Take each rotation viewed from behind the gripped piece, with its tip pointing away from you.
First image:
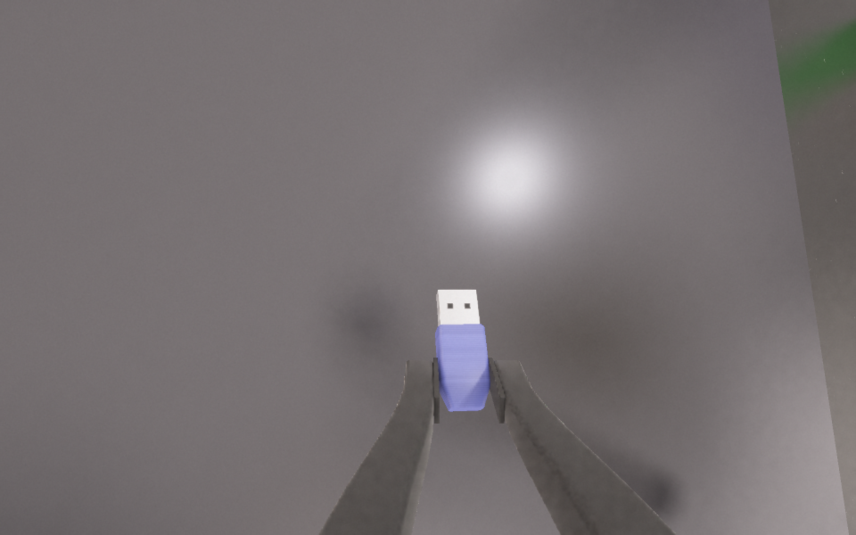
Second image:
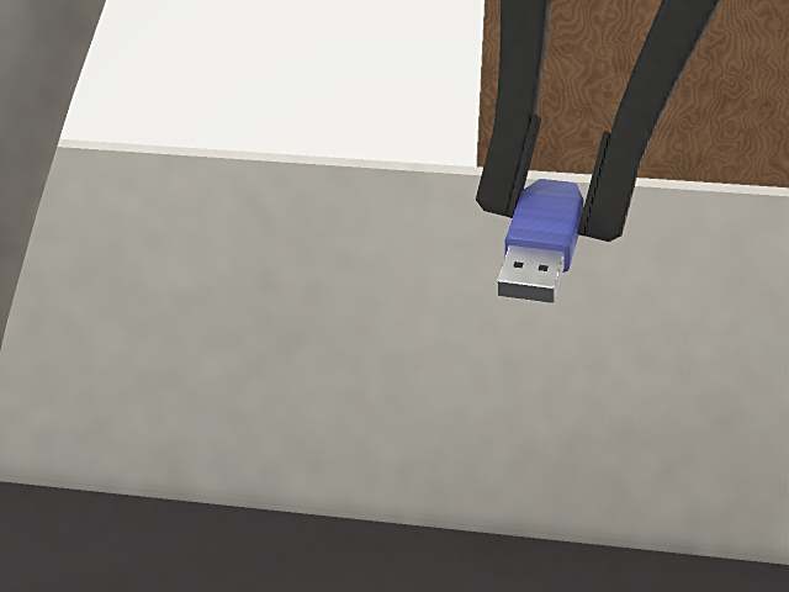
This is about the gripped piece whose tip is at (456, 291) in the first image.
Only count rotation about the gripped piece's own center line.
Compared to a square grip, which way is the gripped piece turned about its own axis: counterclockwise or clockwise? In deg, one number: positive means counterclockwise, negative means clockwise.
-7
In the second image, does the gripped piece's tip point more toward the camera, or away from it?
Toward
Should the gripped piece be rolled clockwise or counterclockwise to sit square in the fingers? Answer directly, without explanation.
Counterclockwise
